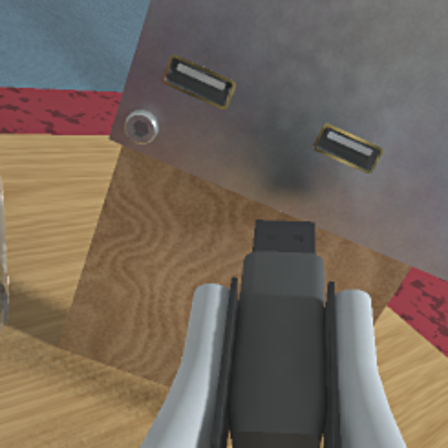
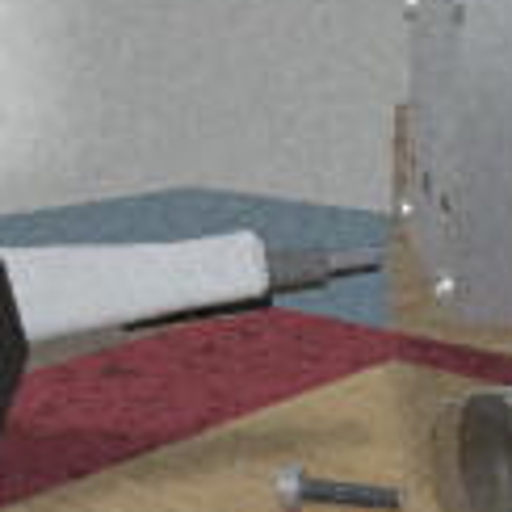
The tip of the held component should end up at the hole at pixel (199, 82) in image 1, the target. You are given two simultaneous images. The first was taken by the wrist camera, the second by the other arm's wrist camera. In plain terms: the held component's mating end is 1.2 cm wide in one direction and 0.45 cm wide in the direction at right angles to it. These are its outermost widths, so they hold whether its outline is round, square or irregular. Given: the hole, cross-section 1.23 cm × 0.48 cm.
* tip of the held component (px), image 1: (285, 229)
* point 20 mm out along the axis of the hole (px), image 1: (184, 115)
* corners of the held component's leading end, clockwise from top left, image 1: (255, 218), (315, 221), (314, 239), (255, 236)
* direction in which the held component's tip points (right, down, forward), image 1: [0.06, -0.70, 0.71]
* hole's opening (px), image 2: (411, 164)
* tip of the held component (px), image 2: (378, 257)
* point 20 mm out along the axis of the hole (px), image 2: (328, 163)
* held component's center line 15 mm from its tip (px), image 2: (311, 268)
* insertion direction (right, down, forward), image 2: [1.00, 0.00, 0.05]
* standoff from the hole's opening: 9.4 mm
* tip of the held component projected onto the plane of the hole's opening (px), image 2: (421, 257)
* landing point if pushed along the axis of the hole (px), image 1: (285, 209)
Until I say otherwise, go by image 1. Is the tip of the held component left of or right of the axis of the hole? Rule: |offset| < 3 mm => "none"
right
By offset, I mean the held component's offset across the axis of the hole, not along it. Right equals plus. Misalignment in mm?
21.9 mm
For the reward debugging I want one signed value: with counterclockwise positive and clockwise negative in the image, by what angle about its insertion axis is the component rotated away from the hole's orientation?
22°
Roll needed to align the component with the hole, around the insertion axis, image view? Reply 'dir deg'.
cw 22
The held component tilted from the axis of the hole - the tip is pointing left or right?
left
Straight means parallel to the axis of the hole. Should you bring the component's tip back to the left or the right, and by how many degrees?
The right, 2°
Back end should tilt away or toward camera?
toward
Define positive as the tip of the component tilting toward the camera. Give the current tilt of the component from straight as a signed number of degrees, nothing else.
9
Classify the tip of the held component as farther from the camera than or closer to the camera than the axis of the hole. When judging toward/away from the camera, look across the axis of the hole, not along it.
farther
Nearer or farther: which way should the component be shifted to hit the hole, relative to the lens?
Nearer
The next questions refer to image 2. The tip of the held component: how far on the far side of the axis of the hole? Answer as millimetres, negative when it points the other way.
-22.9
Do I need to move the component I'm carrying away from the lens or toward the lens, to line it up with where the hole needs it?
I need to move it away from the lens.
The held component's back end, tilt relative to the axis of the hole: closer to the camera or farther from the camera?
closer
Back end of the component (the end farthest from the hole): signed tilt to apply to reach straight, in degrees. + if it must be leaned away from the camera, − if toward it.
2°
